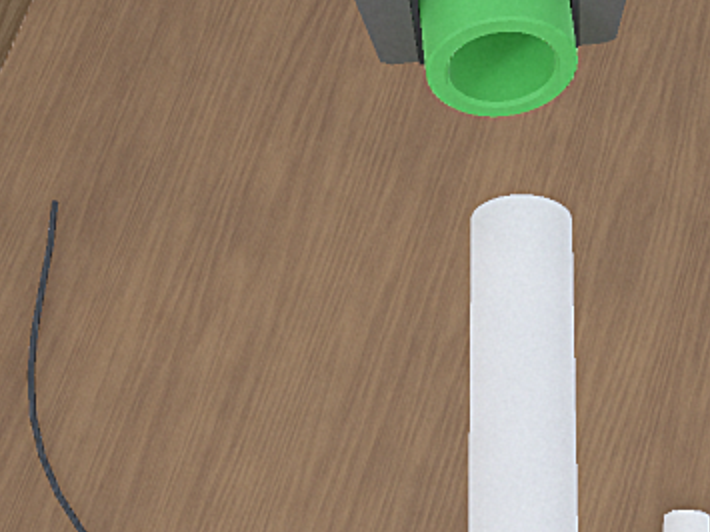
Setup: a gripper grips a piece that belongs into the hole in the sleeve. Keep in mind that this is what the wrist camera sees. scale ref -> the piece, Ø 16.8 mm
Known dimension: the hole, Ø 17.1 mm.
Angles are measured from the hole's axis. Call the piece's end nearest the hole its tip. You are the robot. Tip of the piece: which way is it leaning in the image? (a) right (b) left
a
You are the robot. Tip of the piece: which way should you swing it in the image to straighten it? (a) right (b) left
b
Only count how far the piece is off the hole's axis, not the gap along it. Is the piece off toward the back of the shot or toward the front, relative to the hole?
Toward the back
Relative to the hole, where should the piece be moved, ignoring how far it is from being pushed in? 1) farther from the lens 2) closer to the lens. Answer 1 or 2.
2
